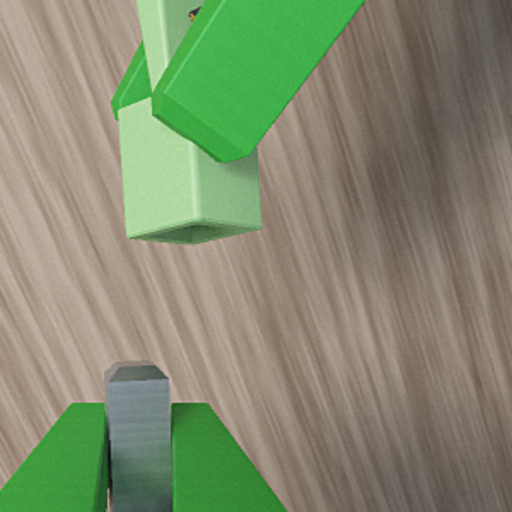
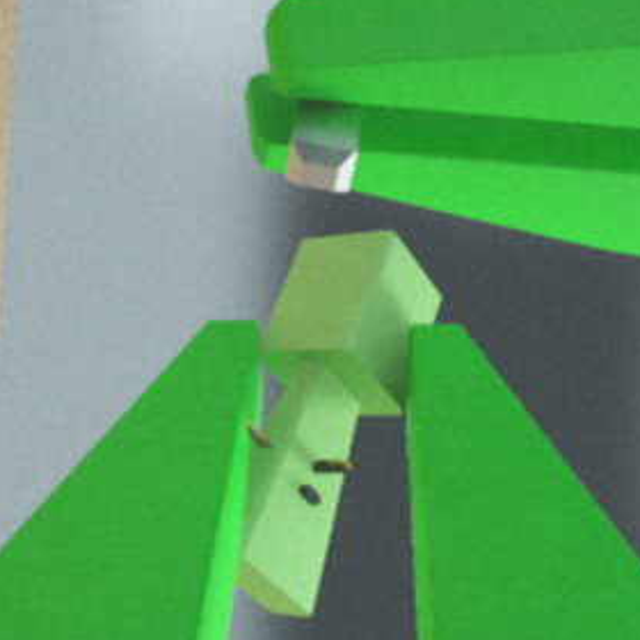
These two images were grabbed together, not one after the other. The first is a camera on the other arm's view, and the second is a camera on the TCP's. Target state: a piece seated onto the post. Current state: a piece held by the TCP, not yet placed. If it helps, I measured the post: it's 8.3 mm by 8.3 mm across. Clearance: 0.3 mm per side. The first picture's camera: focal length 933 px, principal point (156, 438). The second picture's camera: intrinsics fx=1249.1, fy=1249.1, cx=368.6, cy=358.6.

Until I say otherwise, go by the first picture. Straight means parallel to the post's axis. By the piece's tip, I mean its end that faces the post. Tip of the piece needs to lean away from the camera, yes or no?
Yes
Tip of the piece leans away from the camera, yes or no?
No
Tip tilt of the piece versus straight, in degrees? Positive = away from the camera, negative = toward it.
-11°
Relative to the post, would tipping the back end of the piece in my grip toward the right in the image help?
Yes
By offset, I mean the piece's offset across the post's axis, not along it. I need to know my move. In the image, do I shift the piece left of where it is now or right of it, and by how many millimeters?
Left of it, 8.3 mm
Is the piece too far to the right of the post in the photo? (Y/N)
Y
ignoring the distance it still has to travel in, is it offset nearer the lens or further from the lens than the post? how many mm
nearer the lens, 6.5 mm
